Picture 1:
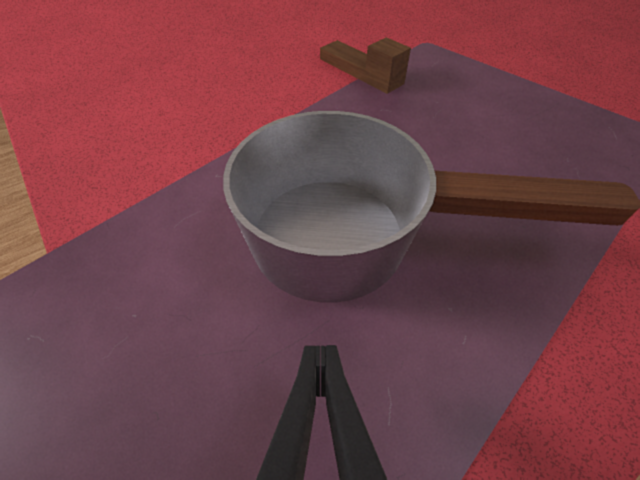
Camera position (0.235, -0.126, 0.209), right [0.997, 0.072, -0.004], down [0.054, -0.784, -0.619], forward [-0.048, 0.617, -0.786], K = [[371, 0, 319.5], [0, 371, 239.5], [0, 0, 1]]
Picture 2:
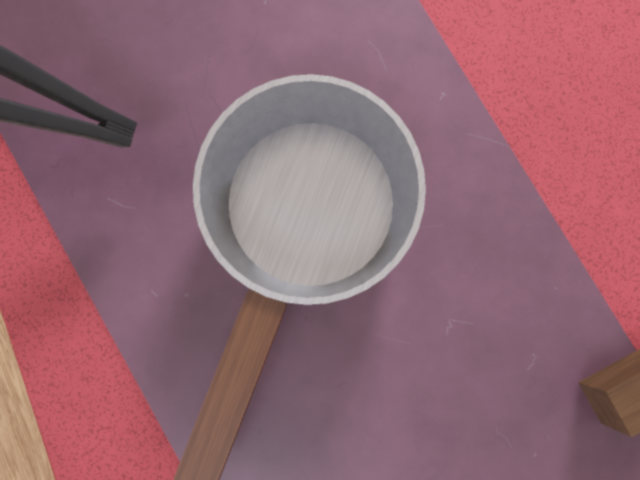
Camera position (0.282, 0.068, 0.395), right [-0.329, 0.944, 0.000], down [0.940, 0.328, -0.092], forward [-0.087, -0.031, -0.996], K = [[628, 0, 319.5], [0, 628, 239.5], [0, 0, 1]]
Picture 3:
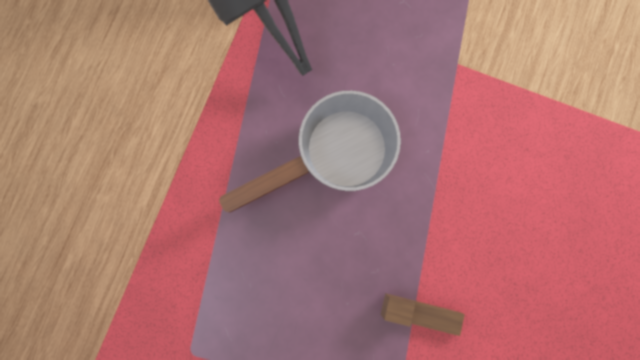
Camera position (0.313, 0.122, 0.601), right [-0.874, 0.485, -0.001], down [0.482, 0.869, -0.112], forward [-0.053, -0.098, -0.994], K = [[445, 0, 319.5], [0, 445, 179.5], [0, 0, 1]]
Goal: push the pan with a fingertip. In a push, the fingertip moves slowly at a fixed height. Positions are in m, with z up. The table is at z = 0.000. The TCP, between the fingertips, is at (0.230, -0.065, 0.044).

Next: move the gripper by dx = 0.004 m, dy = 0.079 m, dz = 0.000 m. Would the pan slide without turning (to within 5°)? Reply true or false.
true
